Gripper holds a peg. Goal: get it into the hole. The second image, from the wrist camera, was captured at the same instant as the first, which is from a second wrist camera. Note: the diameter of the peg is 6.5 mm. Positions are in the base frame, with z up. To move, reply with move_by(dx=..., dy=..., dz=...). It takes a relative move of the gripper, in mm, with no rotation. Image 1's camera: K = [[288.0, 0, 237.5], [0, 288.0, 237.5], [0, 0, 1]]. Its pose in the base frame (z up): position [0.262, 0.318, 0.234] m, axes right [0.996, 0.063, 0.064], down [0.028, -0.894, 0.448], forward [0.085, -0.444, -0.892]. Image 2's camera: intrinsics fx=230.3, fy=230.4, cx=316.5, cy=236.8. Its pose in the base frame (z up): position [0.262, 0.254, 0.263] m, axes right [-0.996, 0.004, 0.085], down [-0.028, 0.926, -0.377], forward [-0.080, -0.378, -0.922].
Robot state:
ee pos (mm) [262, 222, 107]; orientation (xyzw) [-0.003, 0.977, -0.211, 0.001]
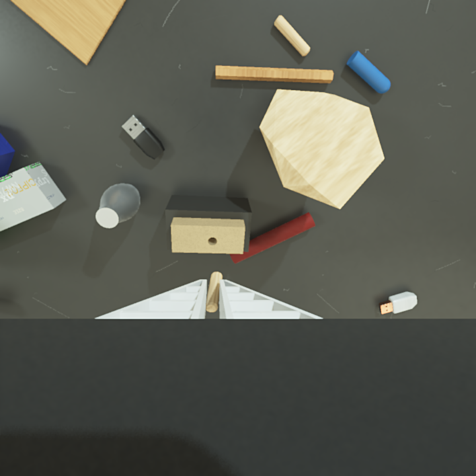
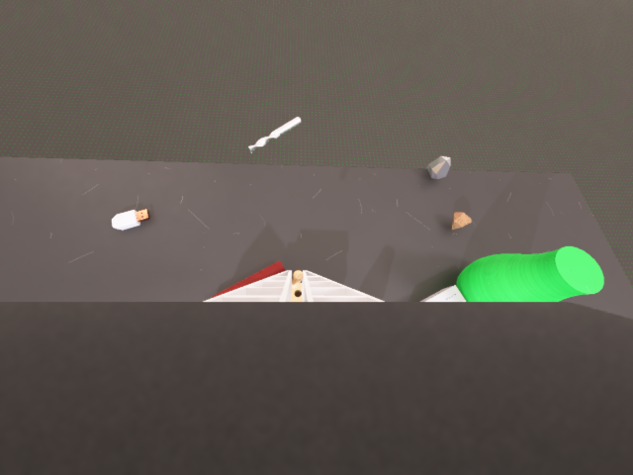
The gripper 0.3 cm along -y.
move_by(dx=0, dy=-3, dz=0)
